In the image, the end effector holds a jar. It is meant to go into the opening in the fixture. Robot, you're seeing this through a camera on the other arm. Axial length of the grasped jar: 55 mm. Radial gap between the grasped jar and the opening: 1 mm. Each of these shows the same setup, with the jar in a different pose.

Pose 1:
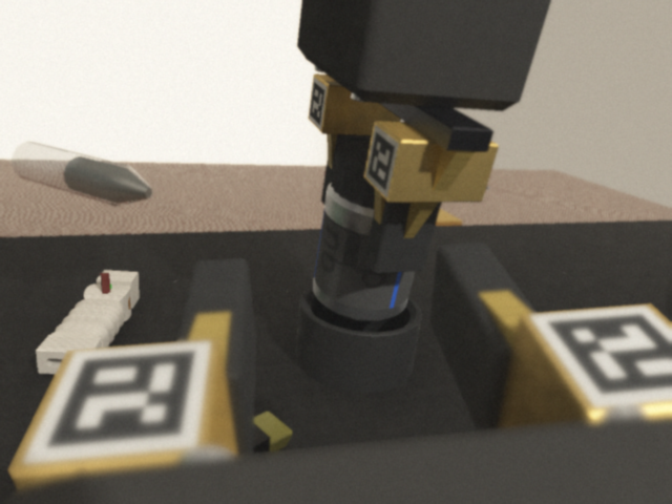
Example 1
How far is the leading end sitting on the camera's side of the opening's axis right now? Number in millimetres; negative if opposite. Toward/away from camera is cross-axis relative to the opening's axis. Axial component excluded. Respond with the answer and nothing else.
-2.1
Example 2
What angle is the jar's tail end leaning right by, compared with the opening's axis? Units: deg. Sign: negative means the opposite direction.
4
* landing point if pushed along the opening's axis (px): (358,301)

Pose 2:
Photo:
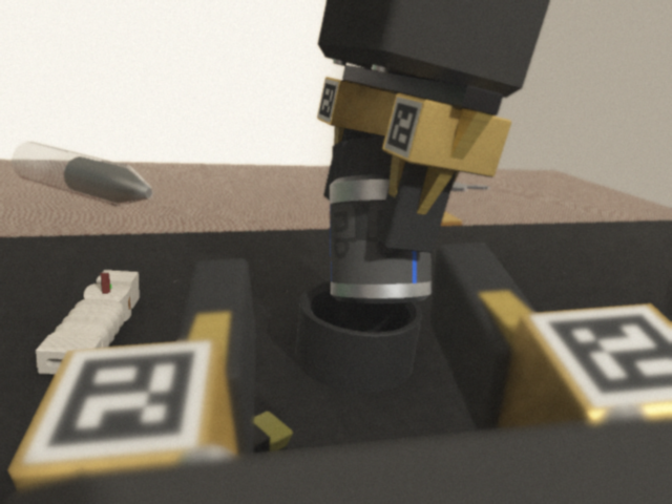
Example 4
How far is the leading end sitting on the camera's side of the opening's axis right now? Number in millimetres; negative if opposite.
5.2
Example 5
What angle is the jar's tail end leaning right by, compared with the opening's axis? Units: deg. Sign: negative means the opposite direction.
-8
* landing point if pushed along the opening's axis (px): (378,313)

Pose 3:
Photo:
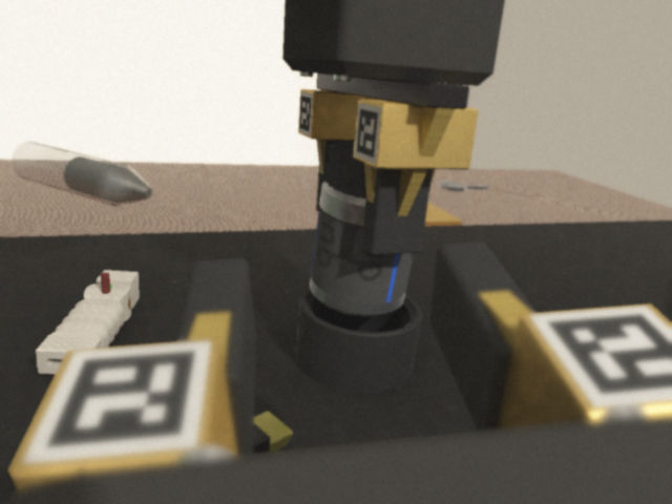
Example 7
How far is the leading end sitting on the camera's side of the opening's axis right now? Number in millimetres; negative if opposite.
-2.7
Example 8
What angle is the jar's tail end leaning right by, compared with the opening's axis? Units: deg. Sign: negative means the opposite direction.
2
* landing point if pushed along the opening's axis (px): (355,300)

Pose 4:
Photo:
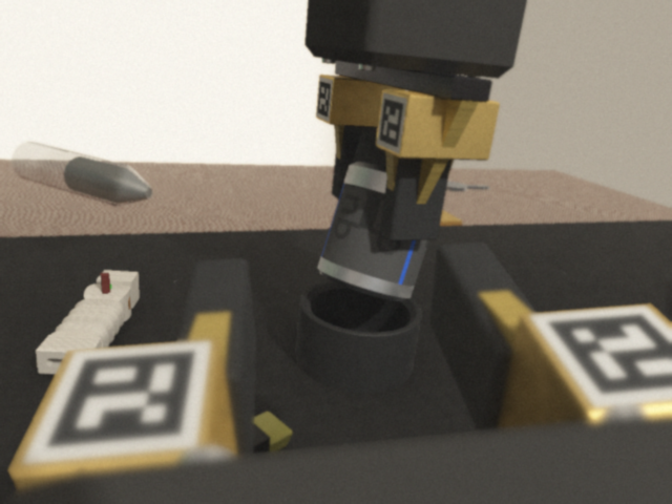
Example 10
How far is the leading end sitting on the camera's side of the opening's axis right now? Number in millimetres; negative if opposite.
0.3
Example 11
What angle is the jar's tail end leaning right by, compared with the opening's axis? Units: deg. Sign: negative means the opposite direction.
10
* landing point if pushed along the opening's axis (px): (360,304)

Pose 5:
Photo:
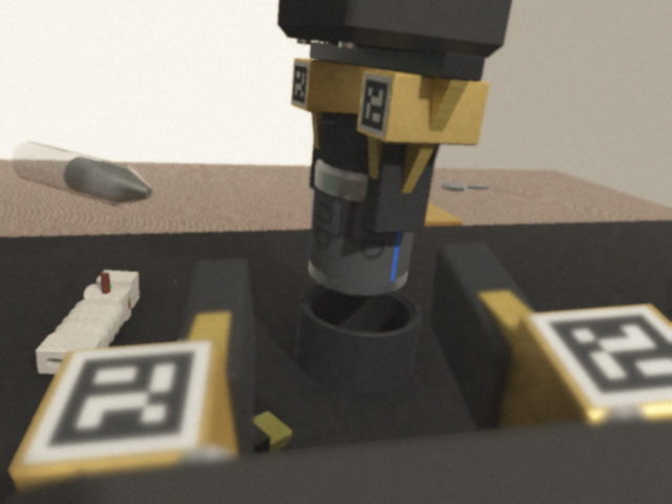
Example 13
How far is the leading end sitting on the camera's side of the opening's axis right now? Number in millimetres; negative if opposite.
1.1
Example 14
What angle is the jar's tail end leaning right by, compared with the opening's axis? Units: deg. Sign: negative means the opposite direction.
0
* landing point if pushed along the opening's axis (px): (353,304)

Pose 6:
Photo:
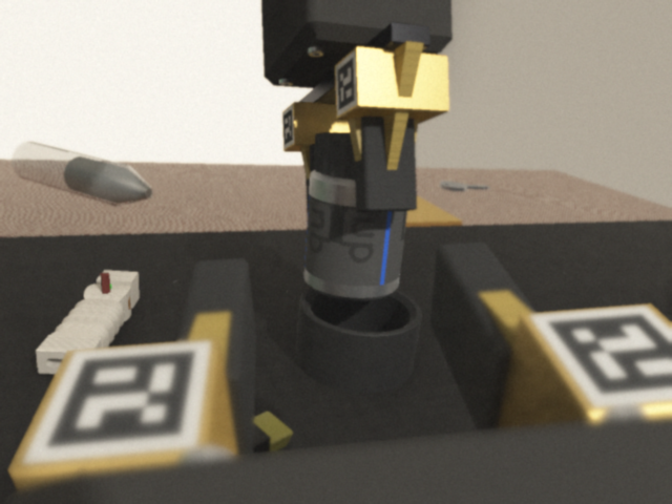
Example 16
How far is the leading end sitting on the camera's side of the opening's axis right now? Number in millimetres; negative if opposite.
-5.0
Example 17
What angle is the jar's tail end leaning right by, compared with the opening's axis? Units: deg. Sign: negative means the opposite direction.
-2
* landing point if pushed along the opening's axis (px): (349,297)

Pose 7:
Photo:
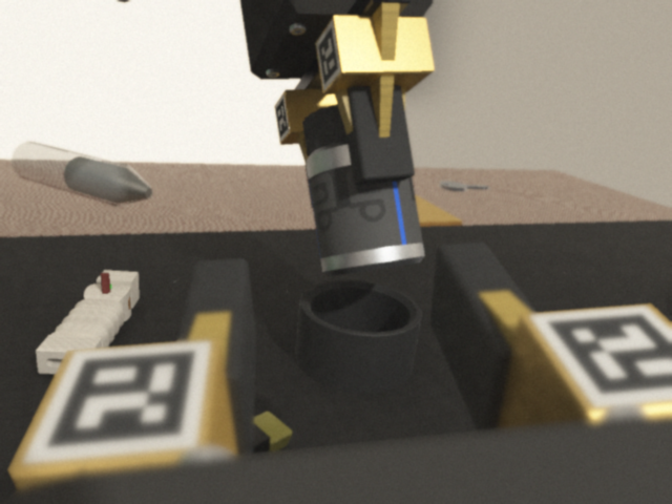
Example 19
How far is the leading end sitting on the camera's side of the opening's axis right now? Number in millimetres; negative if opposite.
7.8
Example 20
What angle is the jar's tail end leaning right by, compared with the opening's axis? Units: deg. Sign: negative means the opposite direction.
-16
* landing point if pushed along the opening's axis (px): (368,314)
